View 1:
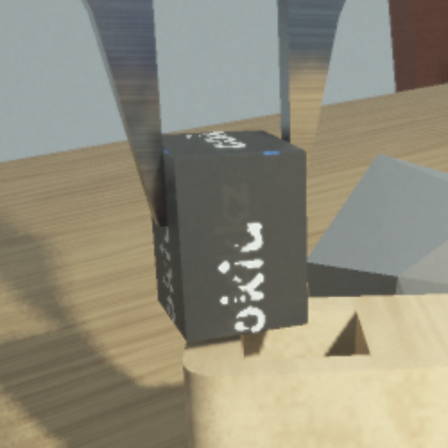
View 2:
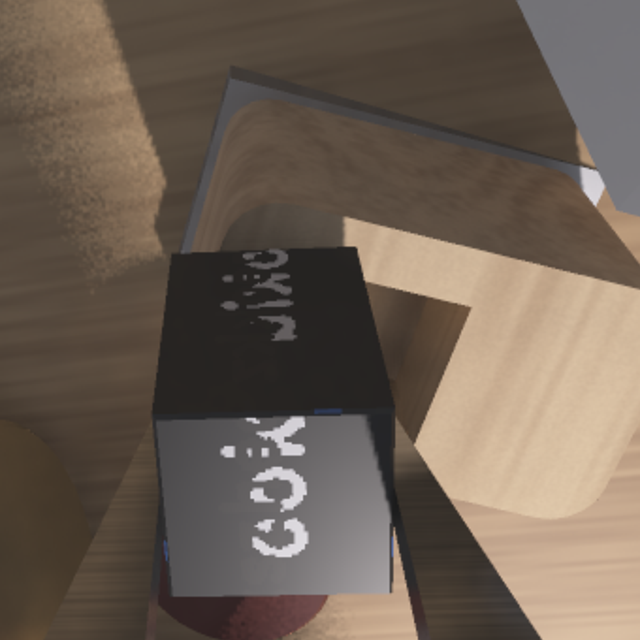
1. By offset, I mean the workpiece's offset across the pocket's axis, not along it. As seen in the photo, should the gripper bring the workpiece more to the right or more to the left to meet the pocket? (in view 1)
It should bring it more to the right.

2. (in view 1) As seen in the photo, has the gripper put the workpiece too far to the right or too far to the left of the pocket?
It has put it too far to the left.

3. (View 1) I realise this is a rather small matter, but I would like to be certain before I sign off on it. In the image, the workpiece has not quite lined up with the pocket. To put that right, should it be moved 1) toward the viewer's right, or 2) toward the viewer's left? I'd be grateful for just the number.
1

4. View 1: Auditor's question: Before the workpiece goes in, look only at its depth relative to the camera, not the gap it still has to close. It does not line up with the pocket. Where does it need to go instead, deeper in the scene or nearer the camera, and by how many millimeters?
Nearer the camera, 4.3 mm

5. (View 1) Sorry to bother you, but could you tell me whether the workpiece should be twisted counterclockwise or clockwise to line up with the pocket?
Clockwise

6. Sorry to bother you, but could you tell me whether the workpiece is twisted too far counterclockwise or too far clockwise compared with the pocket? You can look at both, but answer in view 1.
Counterclockwise

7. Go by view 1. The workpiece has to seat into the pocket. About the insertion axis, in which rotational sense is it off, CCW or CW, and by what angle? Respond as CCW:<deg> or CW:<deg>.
CCW:18
